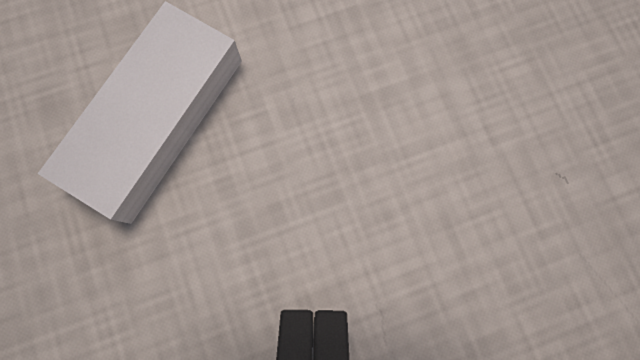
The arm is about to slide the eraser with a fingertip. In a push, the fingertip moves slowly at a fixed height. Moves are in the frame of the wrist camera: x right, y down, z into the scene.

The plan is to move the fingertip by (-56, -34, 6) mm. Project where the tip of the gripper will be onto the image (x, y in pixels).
(100, 193)

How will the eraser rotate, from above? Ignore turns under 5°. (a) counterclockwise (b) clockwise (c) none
b

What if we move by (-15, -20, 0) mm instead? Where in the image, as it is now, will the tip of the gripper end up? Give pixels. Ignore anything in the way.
(251, 252)

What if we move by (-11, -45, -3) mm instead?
(267, 147)
